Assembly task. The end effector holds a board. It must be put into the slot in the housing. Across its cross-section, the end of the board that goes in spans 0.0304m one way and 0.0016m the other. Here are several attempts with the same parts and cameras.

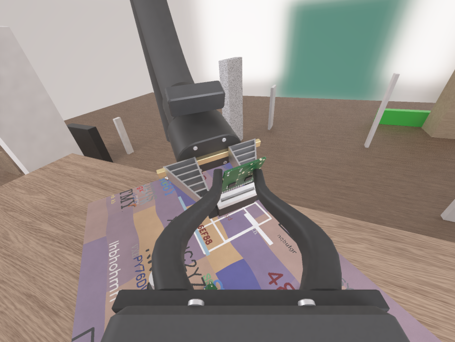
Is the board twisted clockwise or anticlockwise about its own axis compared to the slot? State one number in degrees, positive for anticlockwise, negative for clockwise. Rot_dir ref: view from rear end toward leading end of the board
3
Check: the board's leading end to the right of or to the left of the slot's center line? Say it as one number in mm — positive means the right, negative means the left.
-2.9
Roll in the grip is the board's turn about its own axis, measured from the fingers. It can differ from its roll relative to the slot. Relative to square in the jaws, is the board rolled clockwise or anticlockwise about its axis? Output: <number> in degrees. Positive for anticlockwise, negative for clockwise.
26
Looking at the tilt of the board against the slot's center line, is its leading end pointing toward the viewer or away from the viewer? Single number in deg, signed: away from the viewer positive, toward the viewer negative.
0
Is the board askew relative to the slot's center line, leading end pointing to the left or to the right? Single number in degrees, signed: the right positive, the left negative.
-5
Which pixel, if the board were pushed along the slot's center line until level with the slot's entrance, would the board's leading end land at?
(234, 192)

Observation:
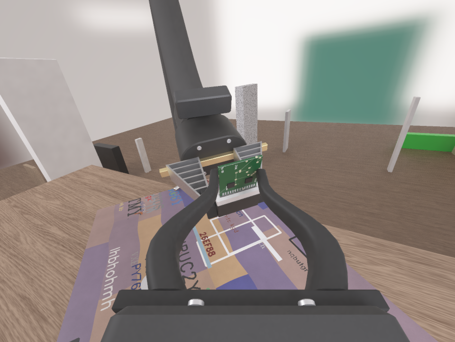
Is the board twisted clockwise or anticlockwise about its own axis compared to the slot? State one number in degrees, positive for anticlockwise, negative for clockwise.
0
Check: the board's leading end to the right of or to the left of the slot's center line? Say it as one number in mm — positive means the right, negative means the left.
-0.2
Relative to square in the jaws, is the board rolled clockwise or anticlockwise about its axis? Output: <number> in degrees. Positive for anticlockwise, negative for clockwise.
19
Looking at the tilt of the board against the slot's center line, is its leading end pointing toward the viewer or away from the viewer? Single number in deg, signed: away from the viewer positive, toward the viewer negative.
0
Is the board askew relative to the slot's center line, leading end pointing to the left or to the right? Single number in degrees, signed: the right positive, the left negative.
0
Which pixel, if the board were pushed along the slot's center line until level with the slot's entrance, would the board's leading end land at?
(238, 190)

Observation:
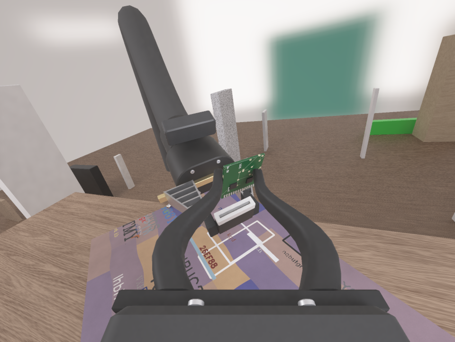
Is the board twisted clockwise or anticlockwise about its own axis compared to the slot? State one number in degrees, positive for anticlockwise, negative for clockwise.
-1
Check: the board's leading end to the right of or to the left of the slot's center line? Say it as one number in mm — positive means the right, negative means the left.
1.9
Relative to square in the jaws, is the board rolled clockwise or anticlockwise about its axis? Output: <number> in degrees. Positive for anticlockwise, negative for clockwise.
27
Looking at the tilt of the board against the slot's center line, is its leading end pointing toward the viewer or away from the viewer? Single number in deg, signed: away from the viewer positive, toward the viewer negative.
-3
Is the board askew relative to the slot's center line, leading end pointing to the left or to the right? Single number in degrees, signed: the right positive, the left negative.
-5
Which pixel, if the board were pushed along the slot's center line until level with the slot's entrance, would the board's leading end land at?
(237, 207)
